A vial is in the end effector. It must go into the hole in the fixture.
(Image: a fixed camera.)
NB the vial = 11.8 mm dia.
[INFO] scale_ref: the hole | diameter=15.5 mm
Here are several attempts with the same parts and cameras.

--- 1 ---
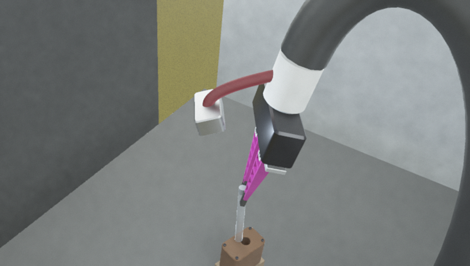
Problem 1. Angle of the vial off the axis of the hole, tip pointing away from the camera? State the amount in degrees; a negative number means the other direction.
-4.4

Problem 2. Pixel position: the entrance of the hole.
(245,240)

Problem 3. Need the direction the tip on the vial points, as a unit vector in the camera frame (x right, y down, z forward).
[-0.05, 0.83, 0.55]

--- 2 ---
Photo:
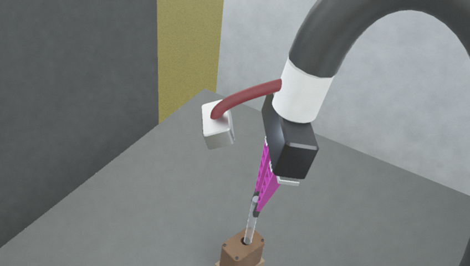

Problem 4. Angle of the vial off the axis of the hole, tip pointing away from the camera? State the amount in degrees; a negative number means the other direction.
+4.9

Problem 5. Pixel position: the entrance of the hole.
(245,240)

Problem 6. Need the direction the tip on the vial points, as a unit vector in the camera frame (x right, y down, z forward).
[-0.10, 0.72, 0.68]

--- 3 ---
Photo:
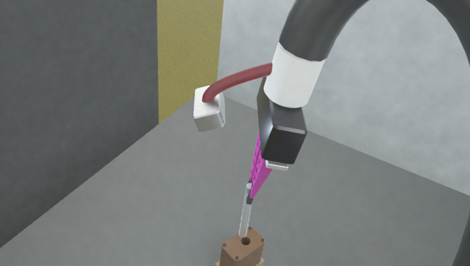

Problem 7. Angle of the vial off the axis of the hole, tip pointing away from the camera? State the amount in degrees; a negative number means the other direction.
0.0

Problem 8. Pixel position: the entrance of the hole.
(245,240)

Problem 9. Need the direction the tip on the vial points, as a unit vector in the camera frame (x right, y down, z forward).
[-0.09, 0.78, 0.62]

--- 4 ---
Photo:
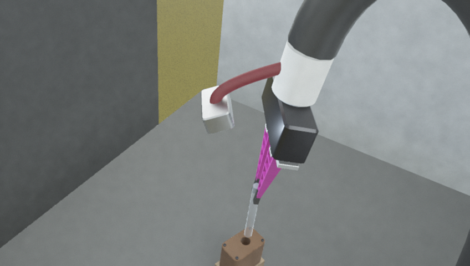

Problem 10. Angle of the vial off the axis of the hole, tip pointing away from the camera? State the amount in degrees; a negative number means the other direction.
0.0

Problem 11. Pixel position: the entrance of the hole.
(245,240)

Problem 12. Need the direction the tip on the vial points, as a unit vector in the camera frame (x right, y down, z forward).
[-0.10, 0.78, 0.62]

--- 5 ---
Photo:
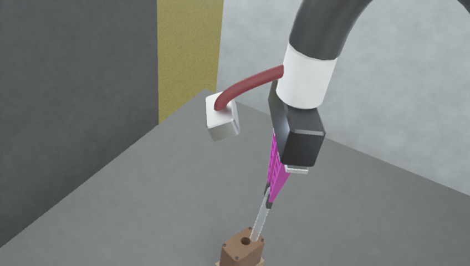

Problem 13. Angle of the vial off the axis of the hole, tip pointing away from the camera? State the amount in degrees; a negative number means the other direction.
-1.7

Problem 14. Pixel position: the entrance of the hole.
(245,240)

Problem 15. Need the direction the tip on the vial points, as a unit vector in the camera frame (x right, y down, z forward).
[-0.20, 0.77, 0.60]

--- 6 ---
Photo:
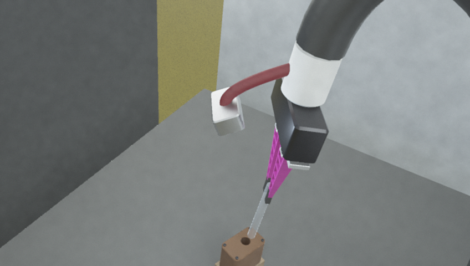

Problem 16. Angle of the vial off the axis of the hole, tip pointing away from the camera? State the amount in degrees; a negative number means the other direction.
-5.2

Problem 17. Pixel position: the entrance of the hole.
(245,240)

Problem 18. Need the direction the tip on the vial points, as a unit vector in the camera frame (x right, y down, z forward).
[-0.24, 0.80, 0.55]

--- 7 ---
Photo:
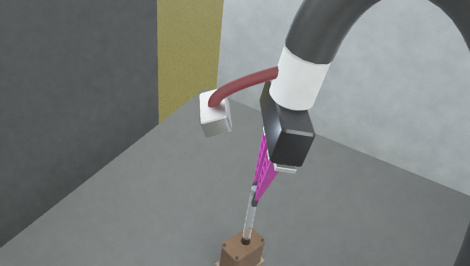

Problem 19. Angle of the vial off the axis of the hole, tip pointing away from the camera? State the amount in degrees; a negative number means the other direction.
0.0

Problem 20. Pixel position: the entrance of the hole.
(245,240)

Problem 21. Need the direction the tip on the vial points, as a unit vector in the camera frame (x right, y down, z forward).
[-0.10, 0.78, 0.62]
